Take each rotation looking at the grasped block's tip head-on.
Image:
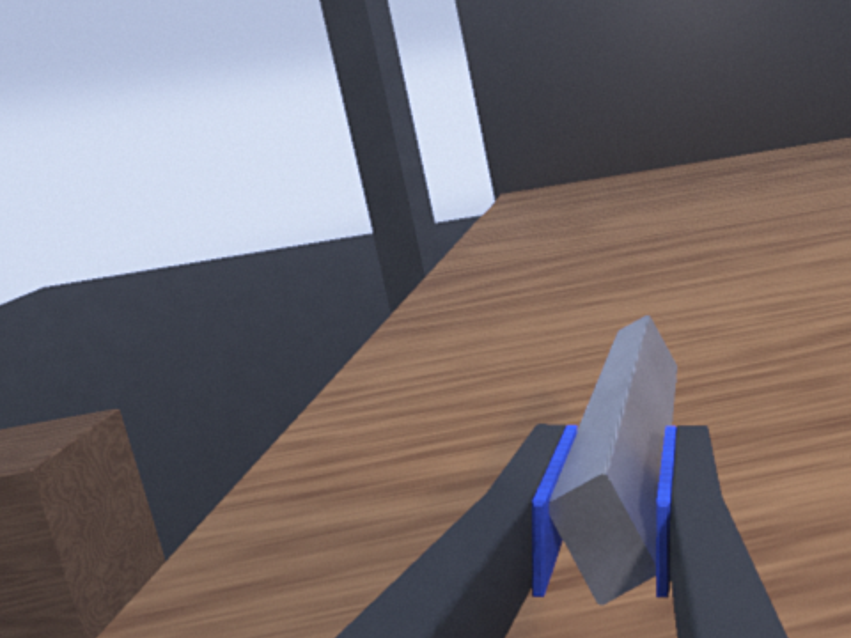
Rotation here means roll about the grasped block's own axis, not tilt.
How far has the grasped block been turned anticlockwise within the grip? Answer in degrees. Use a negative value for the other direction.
-29
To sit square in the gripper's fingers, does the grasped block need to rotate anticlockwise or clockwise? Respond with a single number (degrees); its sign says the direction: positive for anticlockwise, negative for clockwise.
+29
